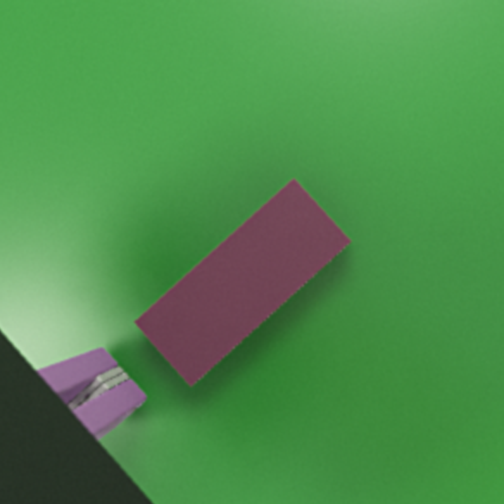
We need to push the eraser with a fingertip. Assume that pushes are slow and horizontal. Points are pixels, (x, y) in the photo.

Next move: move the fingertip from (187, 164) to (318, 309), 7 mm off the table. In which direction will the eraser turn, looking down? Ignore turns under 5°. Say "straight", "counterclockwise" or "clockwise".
clockwise
